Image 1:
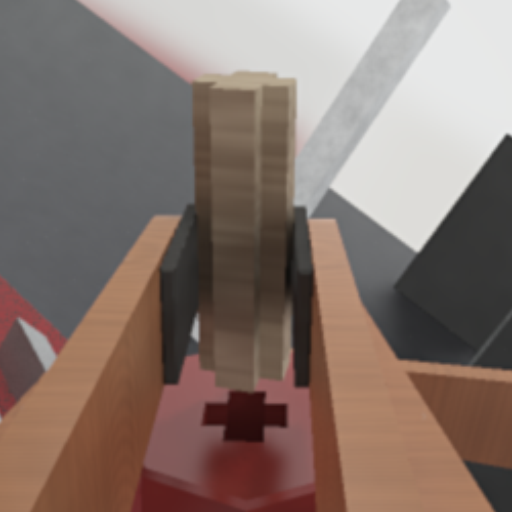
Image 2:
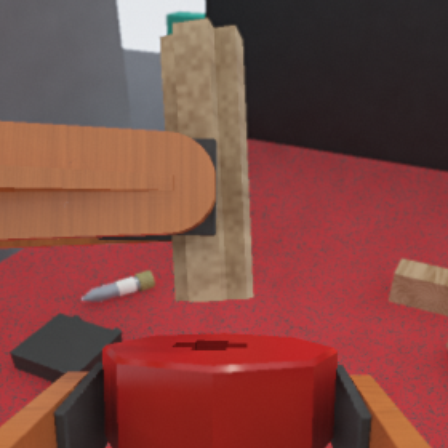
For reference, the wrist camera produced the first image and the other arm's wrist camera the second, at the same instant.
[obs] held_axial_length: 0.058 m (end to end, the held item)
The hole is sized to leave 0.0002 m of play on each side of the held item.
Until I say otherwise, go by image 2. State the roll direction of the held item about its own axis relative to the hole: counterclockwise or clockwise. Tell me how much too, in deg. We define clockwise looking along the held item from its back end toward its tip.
clockwise, 12°

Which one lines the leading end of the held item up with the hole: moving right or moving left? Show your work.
Tip at (215, 299), hole at (210, 345)
Gap along the axis ≈ 10.9 mm
Pushed straight in, it lands at (214, 345)
Its miss has a component of 4.4 px right
Scale that way ≈ 4.21 px/mm
Offset = 4.4 / 4.21 = 1.0 mm
So: left

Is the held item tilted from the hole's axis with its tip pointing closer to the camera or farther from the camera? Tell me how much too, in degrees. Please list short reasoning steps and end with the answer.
If it were straight, the held item would be seen about 87° from end-on
It's seen about 87° from end-on
Its back end leans 87 - 87 = 0°
So: 0°

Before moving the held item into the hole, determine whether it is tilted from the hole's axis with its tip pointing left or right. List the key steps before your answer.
Tip at (215, 299)
50 mm back along its center line: (203, 74)
If it were straight, that would be at (215, 73)
The difference has a component of 12.4 px left
At about 4.5 px/mm, that's 12.4 / 4.5 = 2.8 mm
Its back end leans asin(2.8 / 50) = 3° that way, so its tip points right
So: right

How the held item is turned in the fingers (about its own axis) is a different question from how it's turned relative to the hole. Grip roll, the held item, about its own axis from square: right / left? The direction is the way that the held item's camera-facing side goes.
left
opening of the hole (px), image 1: (245, 414)
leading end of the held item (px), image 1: (245, 364)
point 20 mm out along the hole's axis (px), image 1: (245, 326)
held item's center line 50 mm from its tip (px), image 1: (245, 122)
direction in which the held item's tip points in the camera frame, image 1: [-0.02, 0.94, 0.33]
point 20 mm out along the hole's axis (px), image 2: (210, 260)
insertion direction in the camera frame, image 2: [-0.01, 0.99, 0.13]
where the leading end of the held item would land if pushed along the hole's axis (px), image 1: (245, 411)

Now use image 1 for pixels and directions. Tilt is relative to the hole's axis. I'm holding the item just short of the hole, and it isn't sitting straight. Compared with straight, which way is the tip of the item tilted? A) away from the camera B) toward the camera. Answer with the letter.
A

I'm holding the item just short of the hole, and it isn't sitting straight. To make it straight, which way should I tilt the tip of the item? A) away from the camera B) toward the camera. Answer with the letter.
B
